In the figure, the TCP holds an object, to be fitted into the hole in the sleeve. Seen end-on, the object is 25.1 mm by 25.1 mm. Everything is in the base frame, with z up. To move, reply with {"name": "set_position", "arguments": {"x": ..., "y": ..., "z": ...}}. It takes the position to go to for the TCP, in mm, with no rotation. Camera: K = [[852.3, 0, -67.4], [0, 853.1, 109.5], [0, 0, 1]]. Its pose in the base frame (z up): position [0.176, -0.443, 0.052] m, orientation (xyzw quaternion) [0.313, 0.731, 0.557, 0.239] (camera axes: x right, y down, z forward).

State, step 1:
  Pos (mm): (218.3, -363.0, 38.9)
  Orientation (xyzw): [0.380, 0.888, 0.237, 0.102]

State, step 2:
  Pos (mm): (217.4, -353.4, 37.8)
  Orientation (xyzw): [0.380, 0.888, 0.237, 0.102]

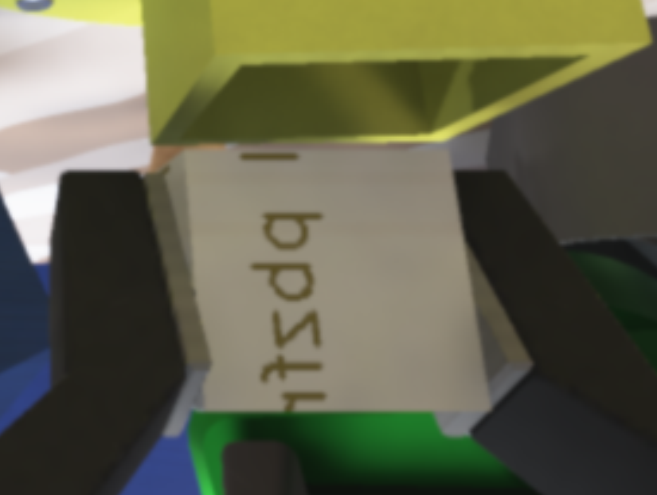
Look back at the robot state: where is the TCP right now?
(217.4, -353.4, 37.8)

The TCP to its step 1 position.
{"name": "set_position", "arguments": {"x": 218.3, "y": -363.0, "z": 38.9}}

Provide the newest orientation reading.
[0.380, 0.888, 0.237, 0.102]

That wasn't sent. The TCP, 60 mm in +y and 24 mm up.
{"name": "set_position", "arguments": {"x": 217.4, "y": -293.4, "z": 61.8}}

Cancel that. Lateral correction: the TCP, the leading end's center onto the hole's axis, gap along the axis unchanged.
{"name": "set_position", "arguments": {"x": 208.0, "y": -353.2, "z": 37.8}}
